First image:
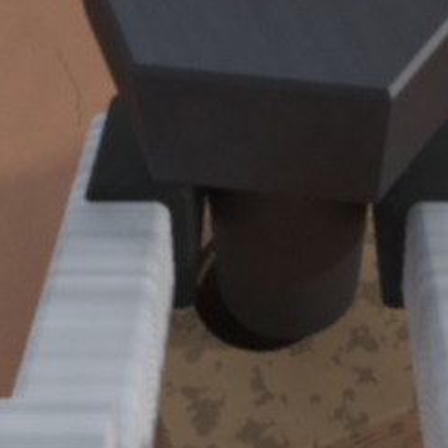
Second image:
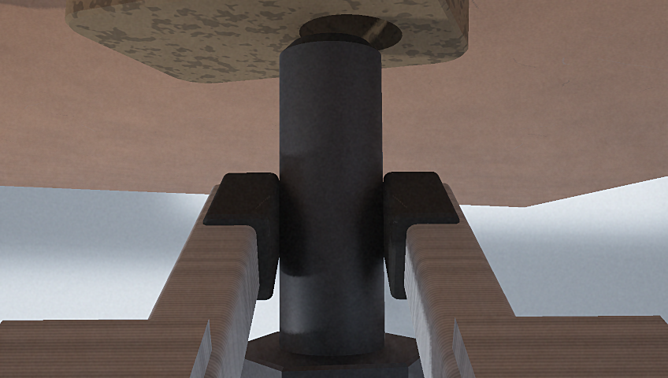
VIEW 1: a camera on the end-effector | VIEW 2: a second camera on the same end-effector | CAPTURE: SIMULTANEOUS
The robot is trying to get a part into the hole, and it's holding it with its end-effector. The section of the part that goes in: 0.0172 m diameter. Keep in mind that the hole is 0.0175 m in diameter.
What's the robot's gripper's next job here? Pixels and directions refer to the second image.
Tilt the part's tail end 2.7 degrees to the left, pivoting on its tip. Shift the part 3.4 mm to the right. Then slide it straight in.
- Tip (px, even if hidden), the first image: [288, 278]
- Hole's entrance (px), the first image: [260, 284]
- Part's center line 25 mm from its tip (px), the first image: [288, 179]
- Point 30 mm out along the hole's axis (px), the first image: [268, 171]
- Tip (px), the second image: [330, 46]
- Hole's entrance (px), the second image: [350, 35]
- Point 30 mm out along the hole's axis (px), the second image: [343, 211]
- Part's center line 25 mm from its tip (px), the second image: [331, 193]
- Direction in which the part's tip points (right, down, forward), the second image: [-0.01, -1.00, 0.08]
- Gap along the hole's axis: 2.1 mm
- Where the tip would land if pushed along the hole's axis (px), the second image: [330, 34]
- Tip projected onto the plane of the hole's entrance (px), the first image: [287, 285]
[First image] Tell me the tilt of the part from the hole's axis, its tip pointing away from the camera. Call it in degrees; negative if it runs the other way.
-1.4
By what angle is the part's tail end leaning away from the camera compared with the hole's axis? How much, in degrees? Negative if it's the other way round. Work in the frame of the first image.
+1.4
